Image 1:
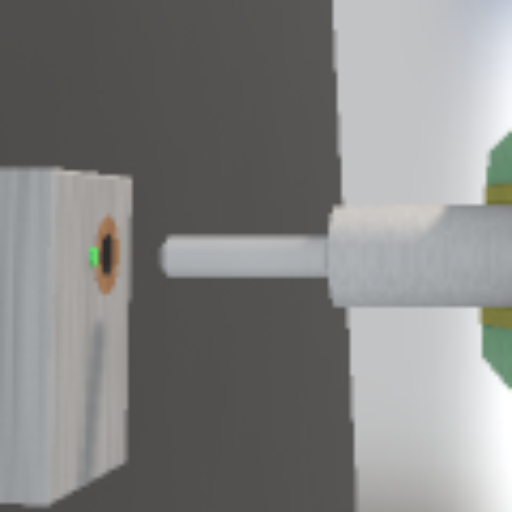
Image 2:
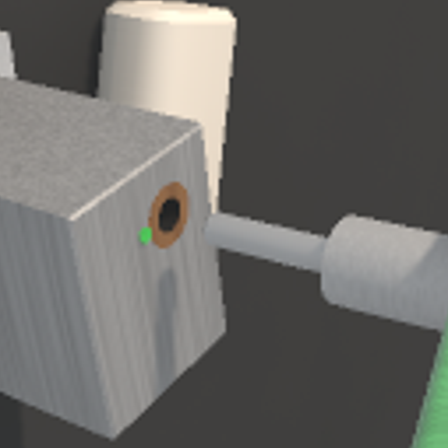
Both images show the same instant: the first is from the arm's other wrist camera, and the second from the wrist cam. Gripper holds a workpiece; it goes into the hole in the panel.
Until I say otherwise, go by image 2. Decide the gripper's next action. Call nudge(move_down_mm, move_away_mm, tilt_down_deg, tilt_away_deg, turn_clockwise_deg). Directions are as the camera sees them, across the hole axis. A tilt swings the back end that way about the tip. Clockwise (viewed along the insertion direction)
nudge(-0.1, 0.1, 1, 2, 0)
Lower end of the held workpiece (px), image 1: (163, 257)
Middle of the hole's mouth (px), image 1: (107, 255)
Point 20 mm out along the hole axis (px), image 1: (295, 261)
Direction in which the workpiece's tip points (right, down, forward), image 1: [-0.98, 0.00, 0.18]
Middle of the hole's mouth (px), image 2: (169, 215)
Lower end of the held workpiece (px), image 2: (210, 227)
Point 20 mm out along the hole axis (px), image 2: (312, 254)
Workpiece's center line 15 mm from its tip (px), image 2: (320, 254)
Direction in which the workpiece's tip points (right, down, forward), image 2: [-0.89, -0.14, 0.43]
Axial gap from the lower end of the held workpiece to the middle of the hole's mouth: 6.2 mm
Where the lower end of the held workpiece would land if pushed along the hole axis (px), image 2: (168, 215)
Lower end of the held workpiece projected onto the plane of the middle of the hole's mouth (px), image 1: (106, 255)
